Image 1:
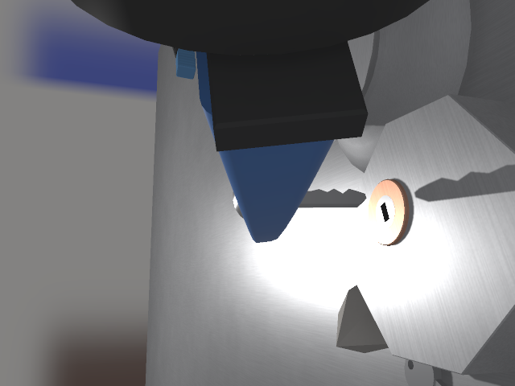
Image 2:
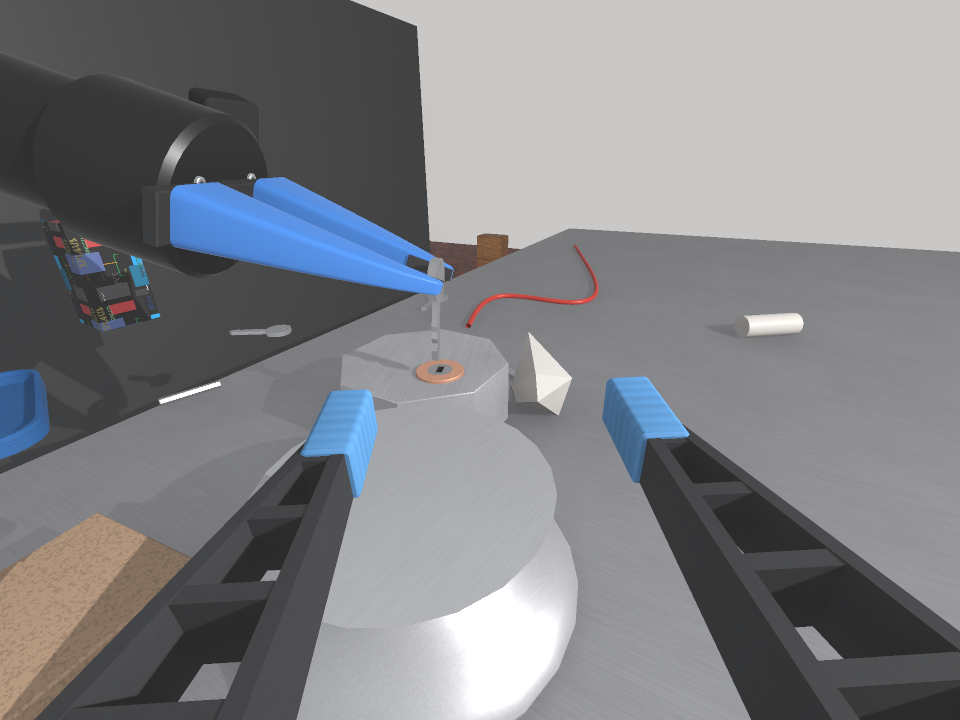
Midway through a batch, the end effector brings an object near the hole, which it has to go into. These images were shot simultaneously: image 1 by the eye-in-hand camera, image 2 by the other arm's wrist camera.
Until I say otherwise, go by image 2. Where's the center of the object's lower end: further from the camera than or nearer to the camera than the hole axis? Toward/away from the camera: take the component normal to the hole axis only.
nearer
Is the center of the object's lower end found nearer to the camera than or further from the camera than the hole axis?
nearer
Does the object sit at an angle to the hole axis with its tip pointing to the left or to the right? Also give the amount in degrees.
4° left
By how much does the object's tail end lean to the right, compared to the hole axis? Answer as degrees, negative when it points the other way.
4
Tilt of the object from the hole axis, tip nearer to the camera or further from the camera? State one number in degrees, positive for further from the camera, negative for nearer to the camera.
-1
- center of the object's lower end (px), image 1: (364, 197)
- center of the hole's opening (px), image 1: (385, 212)
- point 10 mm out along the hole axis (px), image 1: (360, 210)
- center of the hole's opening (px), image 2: (439, 369)
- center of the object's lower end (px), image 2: (435, 359)
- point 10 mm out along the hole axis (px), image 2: (438, 351)
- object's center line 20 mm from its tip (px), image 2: (435, 320)
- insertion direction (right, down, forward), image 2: [0.01, 0.91, 0.41]
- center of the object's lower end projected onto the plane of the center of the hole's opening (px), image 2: (436, 374)
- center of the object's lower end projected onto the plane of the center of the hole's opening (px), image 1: (382, 199)
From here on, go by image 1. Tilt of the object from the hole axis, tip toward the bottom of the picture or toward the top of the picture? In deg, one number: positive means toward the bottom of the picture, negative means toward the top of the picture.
-3
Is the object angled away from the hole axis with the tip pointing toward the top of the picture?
yes
